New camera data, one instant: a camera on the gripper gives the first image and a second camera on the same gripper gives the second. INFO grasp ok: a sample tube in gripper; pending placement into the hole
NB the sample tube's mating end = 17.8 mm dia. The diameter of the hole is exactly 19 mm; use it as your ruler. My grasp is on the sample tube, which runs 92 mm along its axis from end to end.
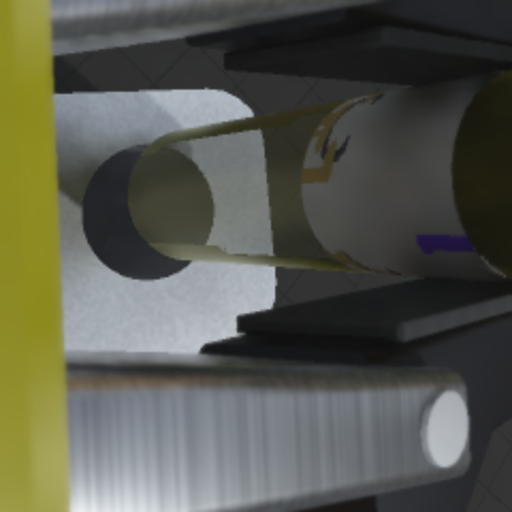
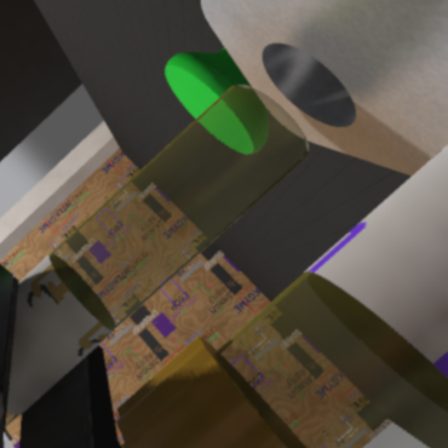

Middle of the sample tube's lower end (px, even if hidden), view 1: (189, 194)
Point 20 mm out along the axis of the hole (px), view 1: (212, 210)
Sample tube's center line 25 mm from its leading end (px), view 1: (279, 189)
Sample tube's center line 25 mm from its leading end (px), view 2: (165, 214)
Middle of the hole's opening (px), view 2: (305, 86)
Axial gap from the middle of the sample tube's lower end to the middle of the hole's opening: 6.8 mm
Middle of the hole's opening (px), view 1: (150, 212)
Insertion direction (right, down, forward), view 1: [-0.63, 0.06, 0.78]
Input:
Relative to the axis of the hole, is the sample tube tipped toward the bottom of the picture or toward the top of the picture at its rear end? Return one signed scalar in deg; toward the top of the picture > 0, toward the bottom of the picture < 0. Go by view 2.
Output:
0.3
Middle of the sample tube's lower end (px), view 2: (270, 119)
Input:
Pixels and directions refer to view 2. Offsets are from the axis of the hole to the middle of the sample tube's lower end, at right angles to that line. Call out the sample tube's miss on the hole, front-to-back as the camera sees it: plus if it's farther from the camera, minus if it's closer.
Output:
+3.5 mm
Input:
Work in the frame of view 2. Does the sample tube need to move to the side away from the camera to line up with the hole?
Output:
No
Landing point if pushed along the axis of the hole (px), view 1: (169, 195)
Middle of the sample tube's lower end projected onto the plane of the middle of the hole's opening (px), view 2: (299, 92)
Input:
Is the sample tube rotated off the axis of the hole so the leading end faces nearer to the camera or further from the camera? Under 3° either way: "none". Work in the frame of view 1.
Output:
none
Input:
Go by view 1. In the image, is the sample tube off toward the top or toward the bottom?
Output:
Top
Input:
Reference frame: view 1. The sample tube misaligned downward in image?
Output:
No
